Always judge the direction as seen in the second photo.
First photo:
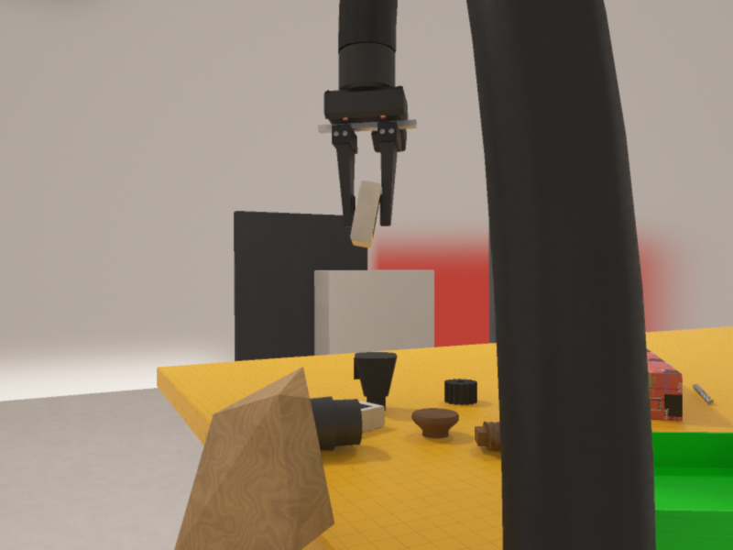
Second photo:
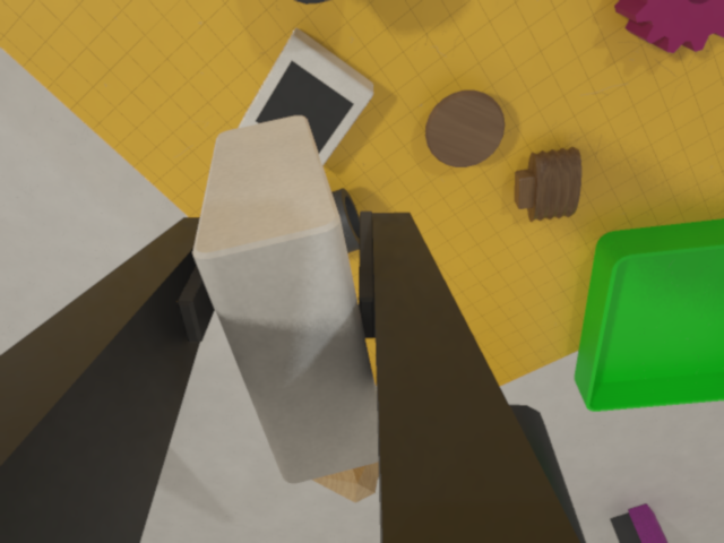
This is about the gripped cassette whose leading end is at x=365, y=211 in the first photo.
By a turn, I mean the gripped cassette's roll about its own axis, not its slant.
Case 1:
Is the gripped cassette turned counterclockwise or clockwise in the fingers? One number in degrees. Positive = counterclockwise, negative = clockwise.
+11

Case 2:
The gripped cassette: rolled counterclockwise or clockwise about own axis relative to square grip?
counterclockwise
